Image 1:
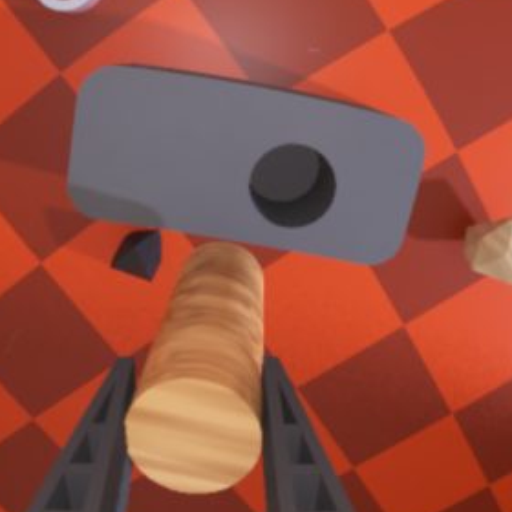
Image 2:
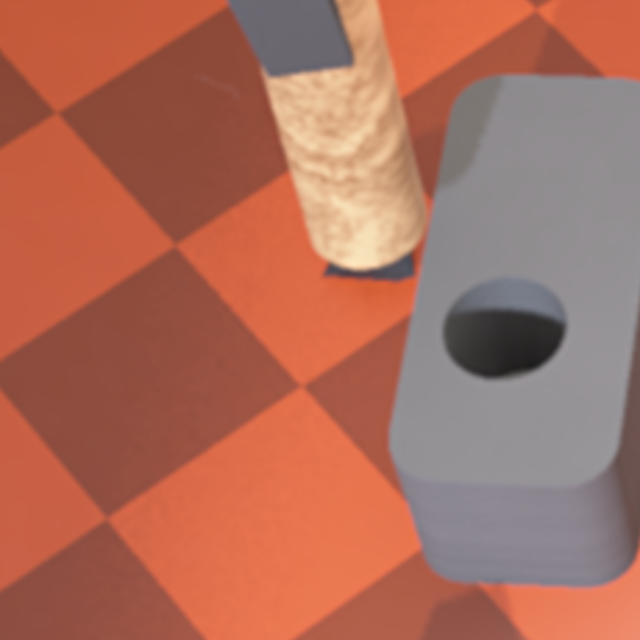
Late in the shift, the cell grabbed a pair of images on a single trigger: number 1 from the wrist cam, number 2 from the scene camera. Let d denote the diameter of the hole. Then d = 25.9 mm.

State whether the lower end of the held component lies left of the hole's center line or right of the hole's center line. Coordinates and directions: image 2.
Left

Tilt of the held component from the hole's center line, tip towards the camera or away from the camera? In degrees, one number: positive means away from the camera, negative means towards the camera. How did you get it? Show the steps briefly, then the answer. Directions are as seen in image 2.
If it were straight, the held component would be seen about 38° from end-on
It's seen about 42° from end-on
Its tail end leans 42 - 38 = 4° away from the camera, so its tip points towards the camera
So: -4

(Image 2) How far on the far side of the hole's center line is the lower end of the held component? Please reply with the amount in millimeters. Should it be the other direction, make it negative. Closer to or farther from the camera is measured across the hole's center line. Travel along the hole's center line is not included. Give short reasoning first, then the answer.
Image 2: tip at [368, 222], hole at [504, 328]
Image 1: tip at [220, 282], hole at [292, 186]
Let g be the gap along the axis, d the offset away from image 2's camera, and s the offset to the right in image 2
s ≈ -21.3 mm
In image 2 it looks 27.9 mm out along the axis: 0.58 g + 0.81 d + 0.02 s = 27.9
In image 1 it looks -31.1 mm across the axis (right is positive): -0.95 d + 0.31 s = -31.1
Solving: g = 12.8 mm, d = 25.8 mm
So: 25.8

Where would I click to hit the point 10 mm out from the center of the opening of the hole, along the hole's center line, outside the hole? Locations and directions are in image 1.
[296, 193]

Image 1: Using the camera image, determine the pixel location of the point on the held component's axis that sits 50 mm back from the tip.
[206, 362]

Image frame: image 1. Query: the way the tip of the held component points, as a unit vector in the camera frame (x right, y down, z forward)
[0.07, -0.49, 0.87]

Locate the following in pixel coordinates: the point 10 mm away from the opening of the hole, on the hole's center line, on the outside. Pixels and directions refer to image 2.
[497, 300]

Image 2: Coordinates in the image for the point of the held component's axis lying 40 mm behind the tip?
[333, 90]

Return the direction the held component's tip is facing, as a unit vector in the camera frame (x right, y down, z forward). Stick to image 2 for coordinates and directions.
[0.07, 0.60, 0.80]

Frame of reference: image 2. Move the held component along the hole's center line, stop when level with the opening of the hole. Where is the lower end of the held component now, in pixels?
[378, 258]

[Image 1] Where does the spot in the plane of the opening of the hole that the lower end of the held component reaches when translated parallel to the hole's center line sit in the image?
[220, 268]
